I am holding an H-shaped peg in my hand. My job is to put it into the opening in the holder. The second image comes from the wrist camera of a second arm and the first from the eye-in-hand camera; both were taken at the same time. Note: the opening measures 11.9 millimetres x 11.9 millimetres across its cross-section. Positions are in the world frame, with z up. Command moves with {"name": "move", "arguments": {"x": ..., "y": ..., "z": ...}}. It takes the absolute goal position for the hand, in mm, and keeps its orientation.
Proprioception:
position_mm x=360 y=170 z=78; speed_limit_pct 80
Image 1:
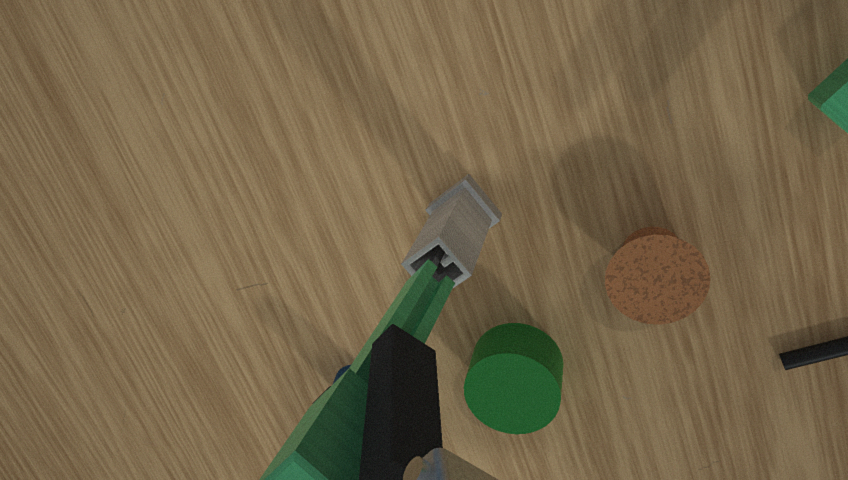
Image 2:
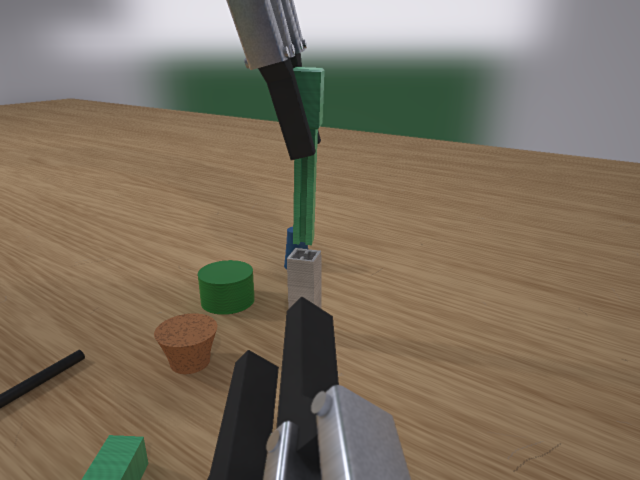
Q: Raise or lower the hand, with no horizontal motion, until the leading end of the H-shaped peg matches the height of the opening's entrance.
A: {"name": "move", "arguments": {"x": 360, "y": 170, "z": 70}}
